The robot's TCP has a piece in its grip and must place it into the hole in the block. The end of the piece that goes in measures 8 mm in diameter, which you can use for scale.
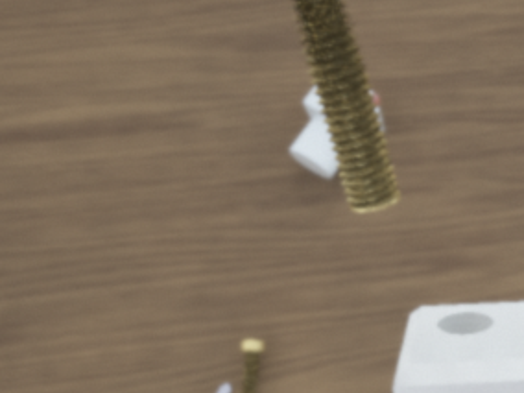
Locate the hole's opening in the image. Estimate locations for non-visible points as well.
(465, 322)
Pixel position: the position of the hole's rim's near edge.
(468, 334)
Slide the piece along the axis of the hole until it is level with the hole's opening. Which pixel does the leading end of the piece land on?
(389, 323)
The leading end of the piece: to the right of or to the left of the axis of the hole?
Left
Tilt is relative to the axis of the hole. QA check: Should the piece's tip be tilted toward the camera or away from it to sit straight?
The tip should be tilted 6.2° toward the camera.
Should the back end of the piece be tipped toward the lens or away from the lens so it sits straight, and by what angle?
Away from the lens, 6.2°
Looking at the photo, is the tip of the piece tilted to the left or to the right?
To the right.
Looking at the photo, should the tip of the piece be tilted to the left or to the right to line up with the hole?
To the left.
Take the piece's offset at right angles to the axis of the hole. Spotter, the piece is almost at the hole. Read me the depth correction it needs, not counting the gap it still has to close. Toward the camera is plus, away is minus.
+2 mm
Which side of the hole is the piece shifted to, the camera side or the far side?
The far side, 2 mm.
